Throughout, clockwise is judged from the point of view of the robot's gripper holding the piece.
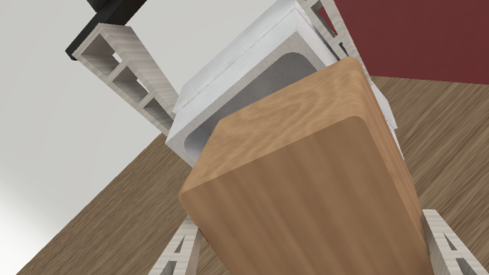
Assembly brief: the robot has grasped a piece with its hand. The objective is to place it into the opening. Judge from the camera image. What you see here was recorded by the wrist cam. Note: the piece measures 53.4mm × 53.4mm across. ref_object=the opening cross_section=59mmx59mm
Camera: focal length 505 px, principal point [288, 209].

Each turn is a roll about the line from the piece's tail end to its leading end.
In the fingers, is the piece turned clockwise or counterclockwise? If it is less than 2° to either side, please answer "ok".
counterclockwise
